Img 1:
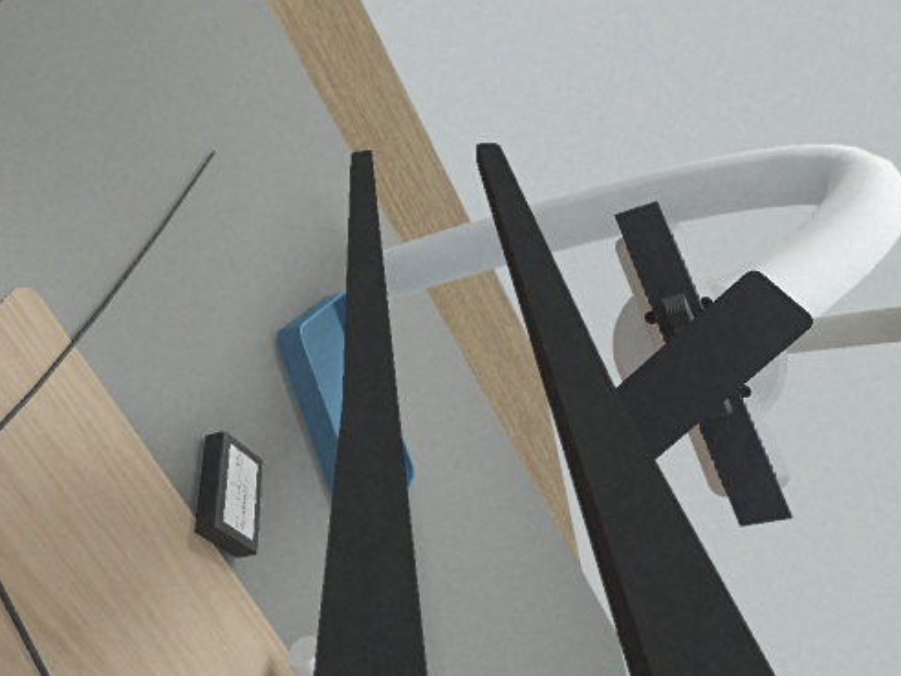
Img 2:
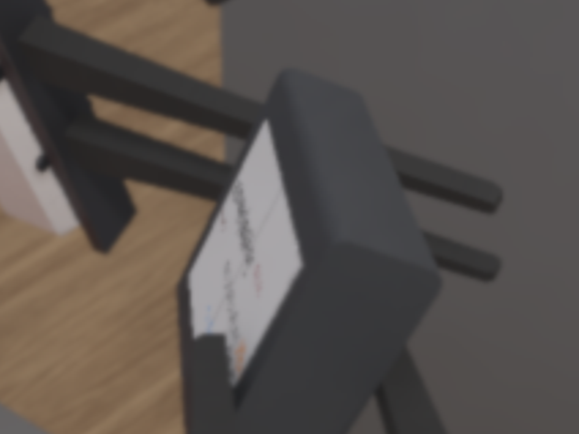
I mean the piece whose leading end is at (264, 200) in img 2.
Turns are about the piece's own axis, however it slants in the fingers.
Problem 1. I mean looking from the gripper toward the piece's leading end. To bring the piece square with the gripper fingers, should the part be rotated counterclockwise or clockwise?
Counterclockwise
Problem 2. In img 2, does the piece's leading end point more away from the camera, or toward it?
Away
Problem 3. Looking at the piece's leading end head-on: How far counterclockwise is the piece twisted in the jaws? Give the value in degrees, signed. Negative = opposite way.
26
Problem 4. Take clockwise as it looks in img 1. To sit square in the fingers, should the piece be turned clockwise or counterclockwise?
Clockwise
